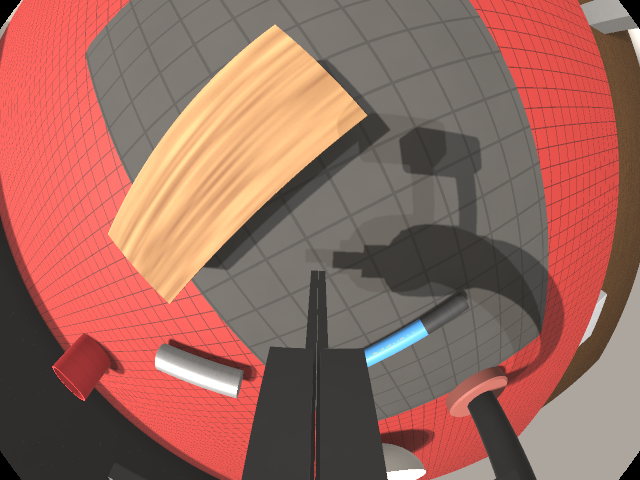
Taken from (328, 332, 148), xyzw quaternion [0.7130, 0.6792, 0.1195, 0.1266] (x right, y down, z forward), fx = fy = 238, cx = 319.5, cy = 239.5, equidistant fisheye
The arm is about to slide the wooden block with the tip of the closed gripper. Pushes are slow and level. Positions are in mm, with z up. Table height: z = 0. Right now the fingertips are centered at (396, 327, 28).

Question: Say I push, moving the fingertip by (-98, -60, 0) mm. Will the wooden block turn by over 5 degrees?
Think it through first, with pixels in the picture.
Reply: The push goes from (318, 279) to (196, 115).
In the picture, it goes mostly up.
The center of mass is at (220, 174).
The push's line passes right of the center of mass.
Pushing up, right of the center of mass, turns it counterclockwise.
Answer: Yes
